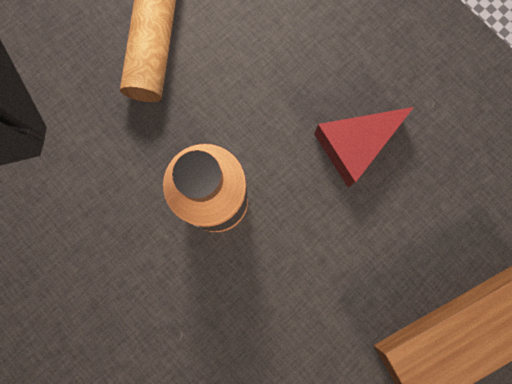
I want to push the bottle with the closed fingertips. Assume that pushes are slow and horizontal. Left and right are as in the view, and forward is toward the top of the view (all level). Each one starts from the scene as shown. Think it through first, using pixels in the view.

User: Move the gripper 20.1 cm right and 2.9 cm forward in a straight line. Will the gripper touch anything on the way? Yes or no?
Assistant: Path of the gripper's tip: (31, 140) to (478, 78)
Height above the table: 17.7 cm to 17.7 cm
Nothing is in the way.
Answer: No

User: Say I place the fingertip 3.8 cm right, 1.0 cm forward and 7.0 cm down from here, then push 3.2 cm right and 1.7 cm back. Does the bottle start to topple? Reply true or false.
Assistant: Center of mass: (209, 191)
Path: (154, 154) to (206, 181)
The push is 10.6 cm up, and the edge of the base is 2.7 cm past the center of mass.
Tipping takes table friction over about 0.3, and most tables have more.
Answer: true
